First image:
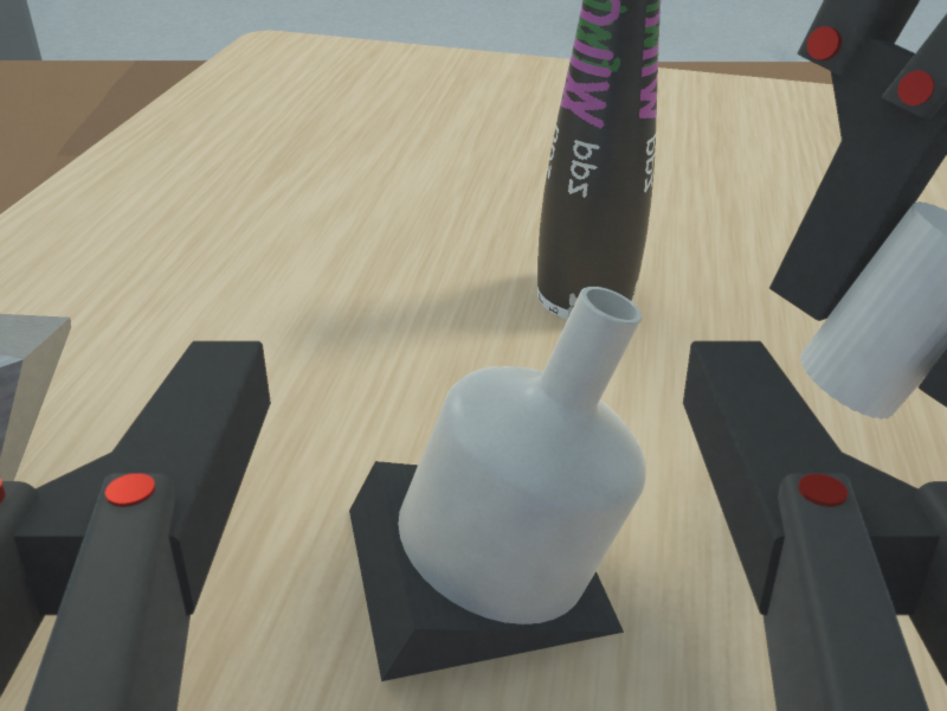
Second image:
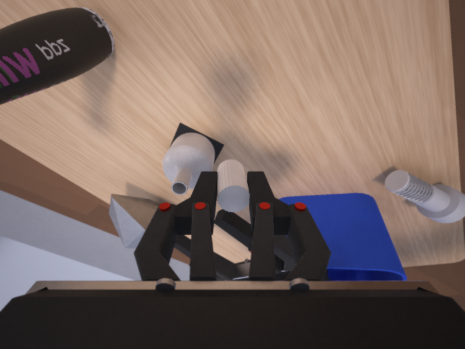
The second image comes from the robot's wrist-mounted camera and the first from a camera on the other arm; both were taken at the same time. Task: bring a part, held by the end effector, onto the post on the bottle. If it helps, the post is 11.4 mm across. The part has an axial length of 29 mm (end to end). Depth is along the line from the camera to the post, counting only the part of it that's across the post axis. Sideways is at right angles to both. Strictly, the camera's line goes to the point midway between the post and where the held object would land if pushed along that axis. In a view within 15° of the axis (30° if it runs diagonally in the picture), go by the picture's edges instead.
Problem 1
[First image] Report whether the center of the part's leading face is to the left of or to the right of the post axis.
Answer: right
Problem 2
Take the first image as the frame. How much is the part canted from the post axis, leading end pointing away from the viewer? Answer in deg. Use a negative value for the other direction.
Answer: 1.5
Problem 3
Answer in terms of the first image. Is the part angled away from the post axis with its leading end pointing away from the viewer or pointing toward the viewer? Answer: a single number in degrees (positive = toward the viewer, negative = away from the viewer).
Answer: -1.5
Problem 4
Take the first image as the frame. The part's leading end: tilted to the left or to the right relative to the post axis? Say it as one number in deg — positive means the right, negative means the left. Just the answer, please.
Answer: -3.7
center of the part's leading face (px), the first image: (846, 382)
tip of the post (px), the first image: (611, 304)
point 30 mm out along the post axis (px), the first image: (691, 142)
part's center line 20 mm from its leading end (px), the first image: (926, 283)
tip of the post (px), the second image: (179, 188)
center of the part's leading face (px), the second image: (230, 171)
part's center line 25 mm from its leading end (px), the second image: (233, 194)
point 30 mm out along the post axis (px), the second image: (167, 218)
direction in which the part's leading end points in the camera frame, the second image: [-0.07, -0.50, 0.86]
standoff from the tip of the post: 5.9 mm
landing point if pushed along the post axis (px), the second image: (230, 166)
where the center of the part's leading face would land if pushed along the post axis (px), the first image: (827, 411)
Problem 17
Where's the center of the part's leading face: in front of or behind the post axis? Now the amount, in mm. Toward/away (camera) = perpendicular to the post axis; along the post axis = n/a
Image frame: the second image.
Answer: in front, 25.4 mm
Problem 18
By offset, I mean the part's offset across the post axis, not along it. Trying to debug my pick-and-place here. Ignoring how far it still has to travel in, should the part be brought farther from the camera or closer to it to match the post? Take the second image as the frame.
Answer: Farther
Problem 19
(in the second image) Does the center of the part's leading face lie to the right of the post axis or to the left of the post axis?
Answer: right
